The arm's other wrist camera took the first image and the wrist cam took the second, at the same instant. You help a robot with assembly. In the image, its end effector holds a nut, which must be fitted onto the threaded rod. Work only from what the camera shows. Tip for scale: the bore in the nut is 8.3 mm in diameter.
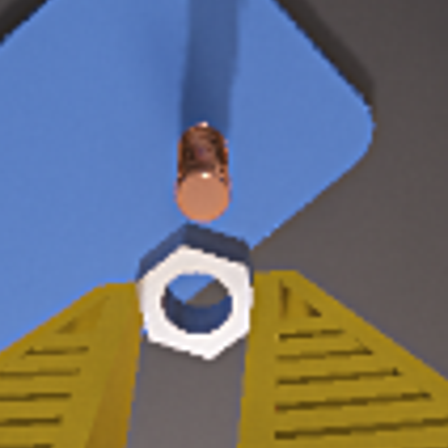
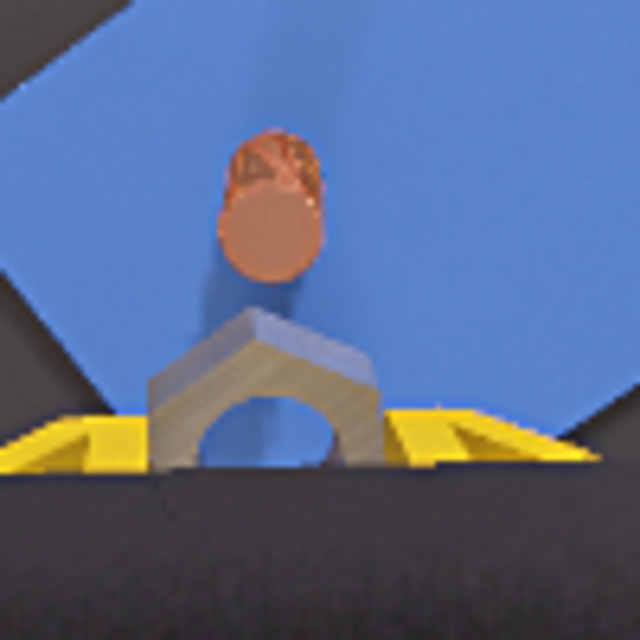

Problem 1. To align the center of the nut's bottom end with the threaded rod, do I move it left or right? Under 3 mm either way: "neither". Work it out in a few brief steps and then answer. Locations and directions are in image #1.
Leading end at (200, 276), threaded rod at (203, 197)
Gap along the axis ≈ 31.5 mm
Pushed straight on, it lands at (199, 175)
Its miss has a component of 3.5 px left
Scale that way ≈ 7.03 px/mm
Offset = 3.5 / 7.03 = 0.5 mm
So: neither
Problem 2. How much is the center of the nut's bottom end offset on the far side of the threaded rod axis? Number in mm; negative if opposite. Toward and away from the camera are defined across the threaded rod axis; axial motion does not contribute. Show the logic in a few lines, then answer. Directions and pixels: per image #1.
Image #1: leading end at (200, 276), threaded rod at (203, 197)
Image #2: leading end at (264, 425), threaded rod at (270, 234)
Let g be the gap along the axis, d the offset away from image #1's camera, and s the offset to the right in image #1
s ≈ -0.5 mm
In image #1 it looks 9.3 mm out along the axis: 0.4 g + 0.92 d = 9.3
In image #2 it looks 11.1 mm out along the axis: 0.25 g - 0.97 d - 0.02 s = 11.1
Solving: g = 31.1 mm, d = -3.4 mm
So: -3.4
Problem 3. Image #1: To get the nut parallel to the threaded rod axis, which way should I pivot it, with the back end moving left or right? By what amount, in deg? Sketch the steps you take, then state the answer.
Leading end at (200, 276)
10 mm back along its center line: (195, 317)
If it were straight, that would be at (201, 316)
The difference has a component of 6.1 px left
At about 8.98 px/mm, that's 6.1 / 8.98 = 0.7 mm
Its back end leans asin(0.7 / 10) = 4° that way, so its leading end points right
So: 4 deg right
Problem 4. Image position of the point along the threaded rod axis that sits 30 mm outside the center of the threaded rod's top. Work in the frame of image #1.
(205, 296)
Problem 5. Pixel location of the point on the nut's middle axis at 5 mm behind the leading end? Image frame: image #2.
(268, 455)
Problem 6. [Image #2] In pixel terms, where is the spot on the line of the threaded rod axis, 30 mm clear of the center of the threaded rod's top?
(261, 359)
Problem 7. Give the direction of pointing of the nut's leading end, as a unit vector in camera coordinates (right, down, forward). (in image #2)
[-0.01, -0.38, 0.93]
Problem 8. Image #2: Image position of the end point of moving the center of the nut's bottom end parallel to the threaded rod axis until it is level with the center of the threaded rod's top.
(273, 280)
